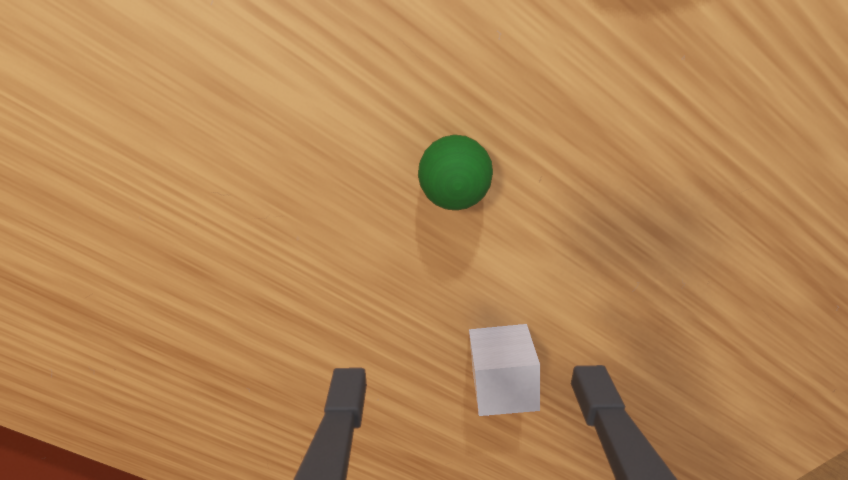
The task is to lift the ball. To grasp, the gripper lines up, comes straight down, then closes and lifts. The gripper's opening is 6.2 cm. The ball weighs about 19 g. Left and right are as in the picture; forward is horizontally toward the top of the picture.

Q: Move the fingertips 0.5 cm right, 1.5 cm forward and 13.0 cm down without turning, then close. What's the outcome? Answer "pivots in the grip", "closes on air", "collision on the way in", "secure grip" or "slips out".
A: secure grip
